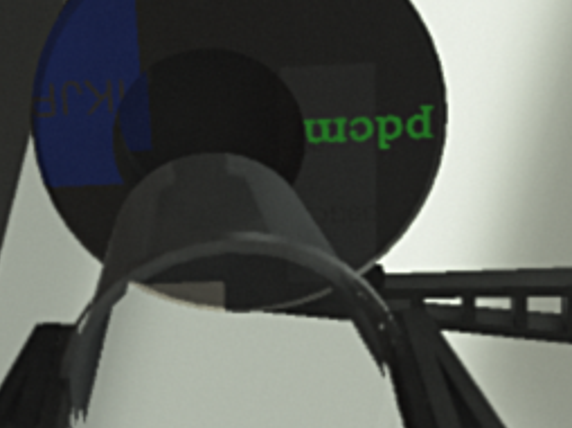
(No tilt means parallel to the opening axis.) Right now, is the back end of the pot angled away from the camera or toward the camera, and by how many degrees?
Away from the camera, 2 degrees
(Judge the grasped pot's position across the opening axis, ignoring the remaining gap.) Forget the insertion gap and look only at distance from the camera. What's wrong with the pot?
Too far from the camera.
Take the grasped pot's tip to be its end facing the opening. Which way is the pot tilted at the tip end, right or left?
Left
